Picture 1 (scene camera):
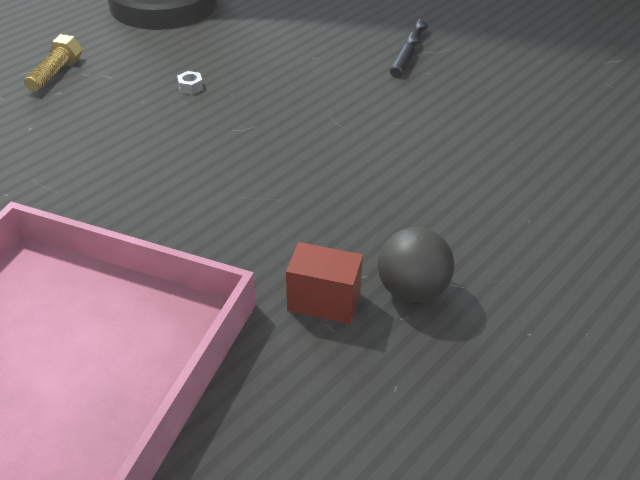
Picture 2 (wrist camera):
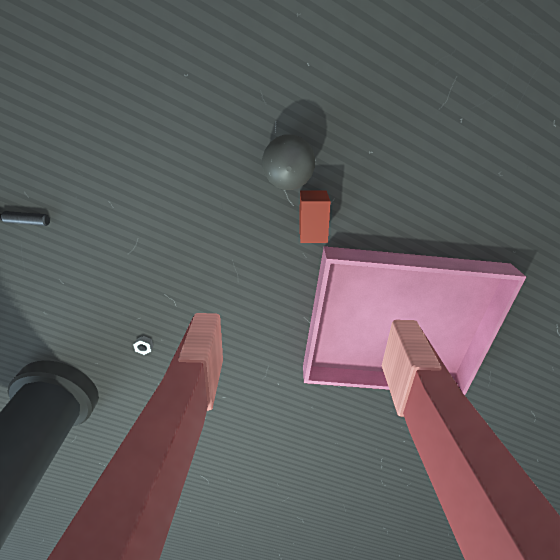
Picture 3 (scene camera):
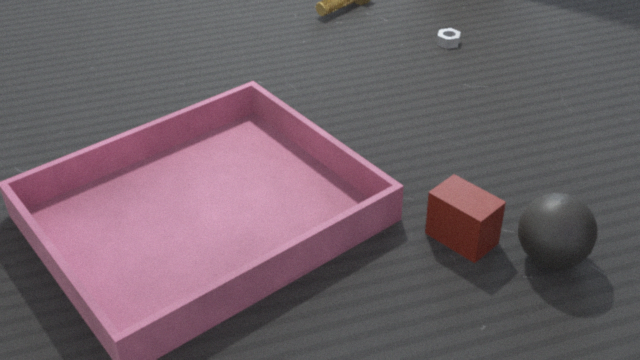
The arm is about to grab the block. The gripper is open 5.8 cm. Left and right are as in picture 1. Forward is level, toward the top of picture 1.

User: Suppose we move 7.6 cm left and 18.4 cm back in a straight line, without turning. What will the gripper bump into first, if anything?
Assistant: Nothing
